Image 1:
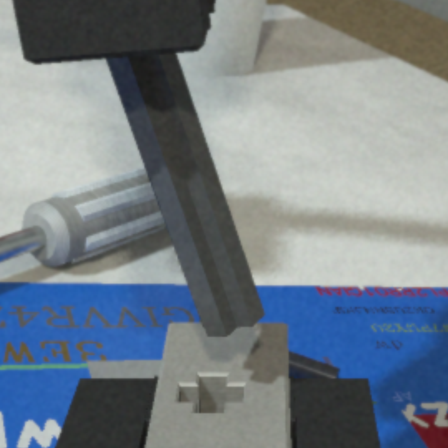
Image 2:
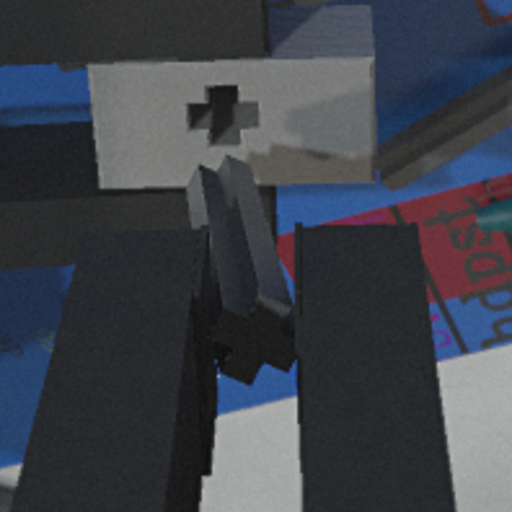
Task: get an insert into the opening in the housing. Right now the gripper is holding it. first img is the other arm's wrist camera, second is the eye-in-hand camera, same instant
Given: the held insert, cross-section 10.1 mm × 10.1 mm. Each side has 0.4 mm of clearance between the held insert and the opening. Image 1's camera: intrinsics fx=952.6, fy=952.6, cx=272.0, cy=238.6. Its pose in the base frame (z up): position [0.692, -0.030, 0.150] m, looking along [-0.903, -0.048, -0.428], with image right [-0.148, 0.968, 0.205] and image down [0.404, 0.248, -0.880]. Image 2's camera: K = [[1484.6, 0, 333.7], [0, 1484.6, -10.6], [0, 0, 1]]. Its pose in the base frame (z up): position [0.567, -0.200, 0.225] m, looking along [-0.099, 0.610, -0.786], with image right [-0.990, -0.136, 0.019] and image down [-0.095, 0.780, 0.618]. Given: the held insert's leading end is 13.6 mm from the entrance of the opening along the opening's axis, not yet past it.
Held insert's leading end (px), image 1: (234, 322)
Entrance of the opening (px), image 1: (211, 392)
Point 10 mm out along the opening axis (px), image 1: (209, 341)
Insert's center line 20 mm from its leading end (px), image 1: (194, 209)
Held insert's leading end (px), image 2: (222, 188)
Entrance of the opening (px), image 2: (224, 117)
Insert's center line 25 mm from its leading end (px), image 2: (234, 242)
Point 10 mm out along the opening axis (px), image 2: (221, 152)
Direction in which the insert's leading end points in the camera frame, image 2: [-0.14, -0.15, 0.98]
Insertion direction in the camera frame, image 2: [-0.02, -0.44, 0.90]
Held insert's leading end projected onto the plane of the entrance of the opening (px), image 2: (226, 139)
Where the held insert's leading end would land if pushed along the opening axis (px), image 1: (235, 391)
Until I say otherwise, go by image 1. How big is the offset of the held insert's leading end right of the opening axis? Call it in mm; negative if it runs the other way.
4.1
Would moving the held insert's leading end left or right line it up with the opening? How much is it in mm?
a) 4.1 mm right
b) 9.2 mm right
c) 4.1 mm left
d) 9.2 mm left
c
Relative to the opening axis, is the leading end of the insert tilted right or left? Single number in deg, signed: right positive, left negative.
17
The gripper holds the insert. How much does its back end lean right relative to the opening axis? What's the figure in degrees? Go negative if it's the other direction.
-17
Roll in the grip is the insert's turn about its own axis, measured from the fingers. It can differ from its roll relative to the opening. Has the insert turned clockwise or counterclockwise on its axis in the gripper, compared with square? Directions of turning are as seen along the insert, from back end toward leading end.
Clockwise
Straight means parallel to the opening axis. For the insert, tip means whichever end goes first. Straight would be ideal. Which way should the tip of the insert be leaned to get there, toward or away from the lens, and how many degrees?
Away from the lens, 8°
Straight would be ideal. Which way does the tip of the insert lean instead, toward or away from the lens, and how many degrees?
Toward the lens, 8°
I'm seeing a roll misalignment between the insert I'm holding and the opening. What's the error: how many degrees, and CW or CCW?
30° CW
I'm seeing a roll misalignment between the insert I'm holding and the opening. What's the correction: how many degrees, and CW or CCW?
30° CCW
